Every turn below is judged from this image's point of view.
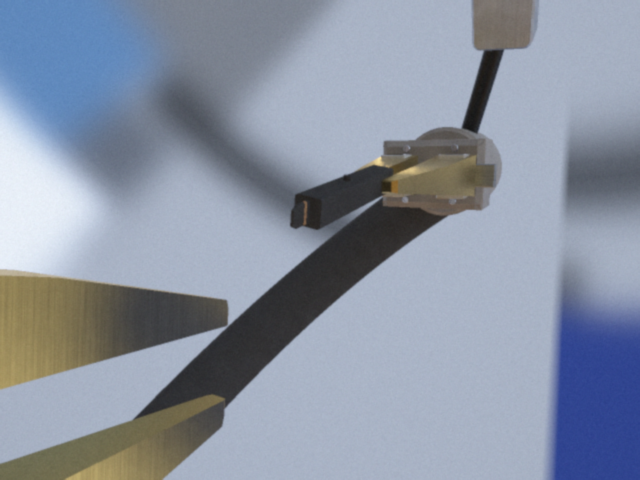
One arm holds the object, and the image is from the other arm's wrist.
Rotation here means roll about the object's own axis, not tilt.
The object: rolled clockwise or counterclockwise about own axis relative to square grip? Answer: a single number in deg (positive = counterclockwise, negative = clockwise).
-9.7
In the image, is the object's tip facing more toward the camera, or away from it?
Toward
